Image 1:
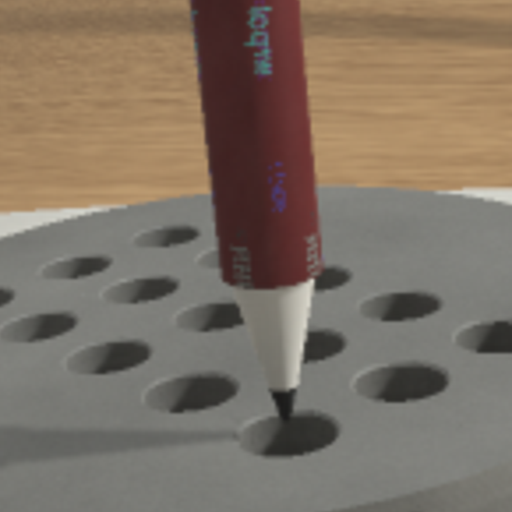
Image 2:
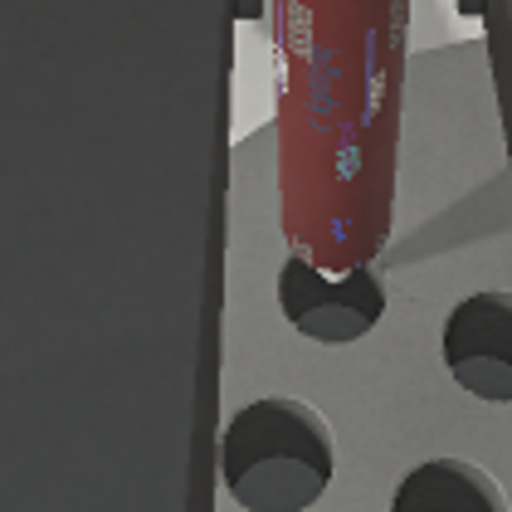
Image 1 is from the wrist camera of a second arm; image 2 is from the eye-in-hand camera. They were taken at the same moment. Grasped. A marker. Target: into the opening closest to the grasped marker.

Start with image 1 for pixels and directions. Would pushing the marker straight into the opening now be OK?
Yes. It's lined up and straight, so slide it straight in.
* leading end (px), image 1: (286, 420)
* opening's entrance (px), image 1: (287, 432)
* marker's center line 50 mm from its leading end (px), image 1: (248, 44)
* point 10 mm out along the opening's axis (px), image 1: (280, 363)
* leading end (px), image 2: (334, 281)
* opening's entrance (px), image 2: (334, 286)
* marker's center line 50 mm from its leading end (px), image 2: (338, 109)
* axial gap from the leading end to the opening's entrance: 2 mm
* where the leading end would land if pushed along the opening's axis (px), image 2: (334, 286)
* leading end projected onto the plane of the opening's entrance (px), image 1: (287, 432)
